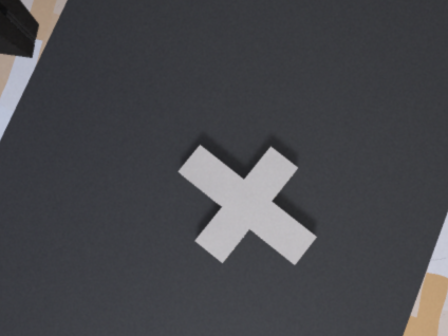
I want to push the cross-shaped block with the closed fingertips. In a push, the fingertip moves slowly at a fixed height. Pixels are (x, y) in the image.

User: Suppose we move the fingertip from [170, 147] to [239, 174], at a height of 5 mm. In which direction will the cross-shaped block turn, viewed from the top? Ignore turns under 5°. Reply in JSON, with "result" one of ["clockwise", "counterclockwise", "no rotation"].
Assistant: {"result": "clockwise"}
